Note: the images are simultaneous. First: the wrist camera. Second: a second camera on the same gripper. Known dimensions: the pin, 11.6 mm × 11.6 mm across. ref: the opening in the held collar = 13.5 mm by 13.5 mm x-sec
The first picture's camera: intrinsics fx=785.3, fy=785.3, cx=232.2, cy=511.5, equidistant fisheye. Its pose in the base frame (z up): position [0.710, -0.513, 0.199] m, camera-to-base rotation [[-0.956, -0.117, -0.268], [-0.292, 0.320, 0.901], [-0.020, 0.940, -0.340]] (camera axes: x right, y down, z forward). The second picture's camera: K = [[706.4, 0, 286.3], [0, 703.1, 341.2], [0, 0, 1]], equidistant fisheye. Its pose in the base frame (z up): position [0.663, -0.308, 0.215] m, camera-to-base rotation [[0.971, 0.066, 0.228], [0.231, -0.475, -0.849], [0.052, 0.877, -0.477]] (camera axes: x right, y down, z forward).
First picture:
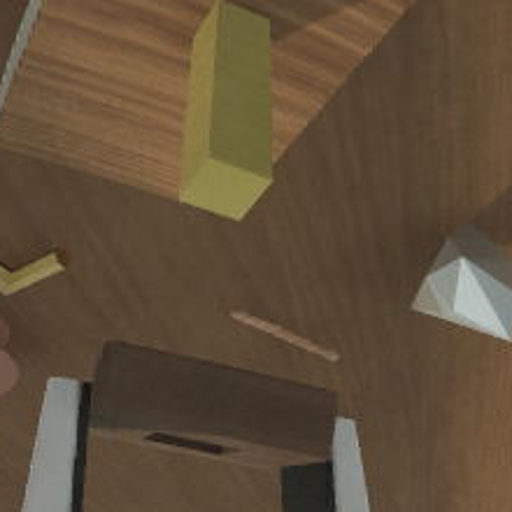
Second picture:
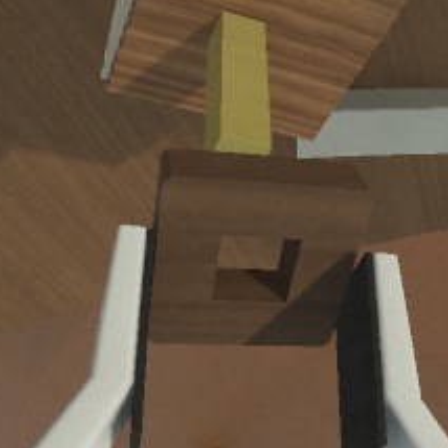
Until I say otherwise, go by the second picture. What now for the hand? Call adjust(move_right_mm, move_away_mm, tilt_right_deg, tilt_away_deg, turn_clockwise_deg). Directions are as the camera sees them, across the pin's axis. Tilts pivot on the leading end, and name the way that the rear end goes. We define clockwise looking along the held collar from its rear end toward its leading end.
adjust(-1.8, 11.9, -7, 19, 10)
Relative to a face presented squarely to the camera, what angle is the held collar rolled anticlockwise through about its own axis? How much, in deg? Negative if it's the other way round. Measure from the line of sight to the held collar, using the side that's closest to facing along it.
-21
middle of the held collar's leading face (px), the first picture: [201, 383]
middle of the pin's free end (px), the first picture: [225, 190]
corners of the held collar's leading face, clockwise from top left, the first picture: [106, 338], [344, 393], [270, 417], [86, 378]
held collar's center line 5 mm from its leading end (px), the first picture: [196, 414]
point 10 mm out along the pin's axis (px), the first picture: [223, 235]
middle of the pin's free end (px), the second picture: [237, 160]
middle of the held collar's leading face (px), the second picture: [247, 238]
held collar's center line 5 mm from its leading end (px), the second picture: [251, 254]
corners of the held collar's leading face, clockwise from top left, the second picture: [161, 146], [360, 163], [317, 314], [145, 309]
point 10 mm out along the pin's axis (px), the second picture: [237, 194]
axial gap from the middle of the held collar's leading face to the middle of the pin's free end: 31 mm
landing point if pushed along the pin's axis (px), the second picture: [244, 121]
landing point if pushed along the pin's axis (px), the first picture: [208, 234]
